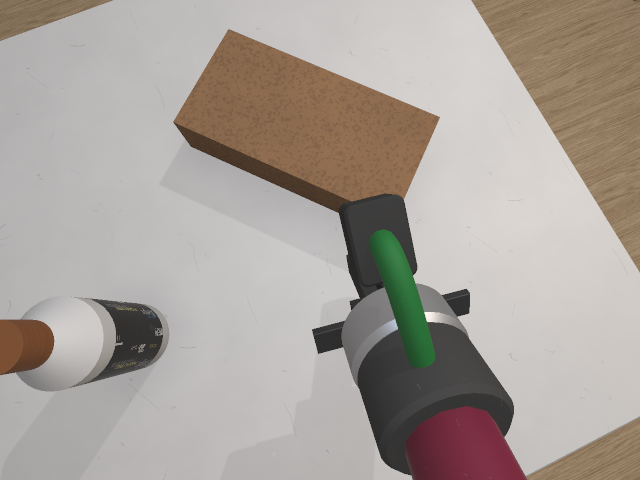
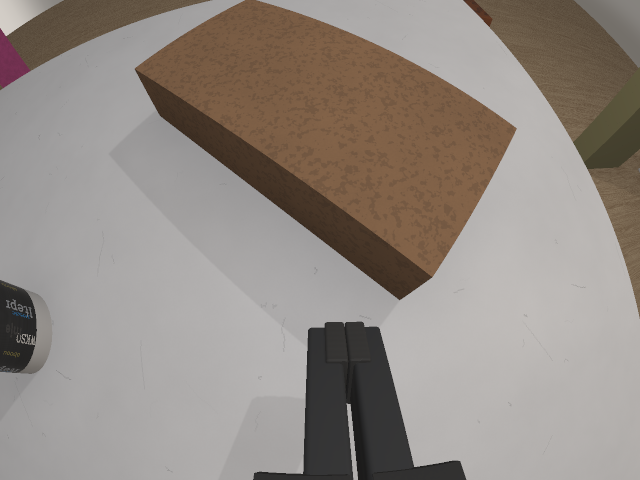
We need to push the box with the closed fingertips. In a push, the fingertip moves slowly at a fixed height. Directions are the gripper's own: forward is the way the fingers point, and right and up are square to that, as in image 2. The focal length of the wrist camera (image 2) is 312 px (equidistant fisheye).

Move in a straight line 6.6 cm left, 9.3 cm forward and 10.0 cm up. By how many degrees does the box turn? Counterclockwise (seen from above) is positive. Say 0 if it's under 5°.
-10

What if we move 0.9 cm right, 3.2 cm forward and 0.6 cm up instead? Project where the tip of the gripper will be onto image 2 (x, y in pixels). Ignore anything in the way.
(357, 287)

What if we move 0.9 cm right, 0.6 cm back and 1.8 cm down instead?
(362, 385)

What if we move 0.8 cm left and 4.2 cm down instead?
(321, 409)

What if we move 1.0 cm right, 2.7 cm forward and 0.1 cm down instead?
(360, 306)

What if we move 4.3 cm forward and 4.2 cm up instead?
(339, 207)

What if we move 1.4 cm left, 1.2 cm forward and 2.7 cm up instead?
(305, 269)
